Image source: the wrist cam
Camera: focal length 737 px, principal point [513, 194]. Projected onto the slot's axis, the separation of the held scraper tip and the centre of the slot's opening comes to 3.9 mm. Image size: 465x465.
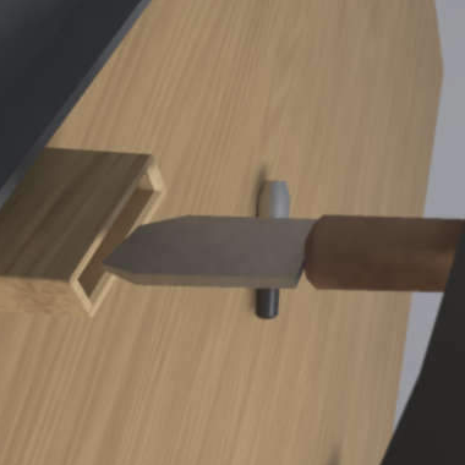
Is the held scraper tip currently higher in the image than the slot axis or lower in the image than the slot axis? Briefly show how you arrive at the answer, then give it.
Leading end at [121, 245], slot at [123, 230]
Gap along the axis ≈ 3.9 mm
Pushed straight in, it lands at [100, 244]
Its miss has a component of 15.2 px down in the image
Scale that way ≈ 5.13 px/mm
Offset = 15.2 / 5.13 = 3.0 mm
So: Lower

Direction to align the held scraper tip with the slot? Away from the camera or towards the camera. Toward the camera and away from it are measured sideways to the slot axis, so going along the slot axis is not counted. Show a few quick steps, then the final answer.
Leading end at [121, 245], slot at [123, 230]
Gap along the axis ≈ 3.9 mm
Pushed straight in, it lands at [100, 244]
Its miss has a component of 20.9 px towards the camera
Scale that way ≈ 2.85 px/mm
Offset = 20.9 / 2.85 = 7.3 mm
So: Away

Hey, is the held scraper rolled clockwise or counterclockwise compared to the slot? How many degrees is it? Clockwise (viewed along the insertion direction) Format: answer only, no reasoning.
22° clockwise

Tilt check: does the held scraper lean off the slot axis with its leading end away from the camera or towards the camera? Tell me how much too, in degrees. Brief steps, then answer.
Leading end at [121, 245]
50 mm back along its center line: [385, 253]
If it were straight, that would be at [381, 264]
The difference has a component of 4.8 px away from the camera
At about 1.0 px/mm, that's 4.8 / 1.0 = 4.8 mm
Its rear end leans asin(4.8 / 50) = 6° that way, so its leading end points towards the camera
So: 6° towards

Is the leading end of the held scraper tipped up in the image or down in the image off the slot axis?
Down

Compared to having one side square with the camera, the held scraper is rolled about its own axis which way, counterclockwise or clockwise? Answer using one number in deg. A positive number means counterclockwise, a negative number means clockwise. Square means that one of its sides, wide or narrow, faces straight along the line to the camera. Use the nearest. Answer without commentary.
26
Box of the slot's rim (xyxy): [81, 170, 158, 299]
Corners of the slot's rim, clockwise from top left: [150, 170], [158, 190], [93, 299], [81, 278]
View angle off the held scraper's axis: 66°
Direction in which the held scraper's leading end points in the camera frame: [-1.00, -0.03, -0.08]
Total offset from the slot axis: 7.9 mm
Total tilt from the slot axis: 6°
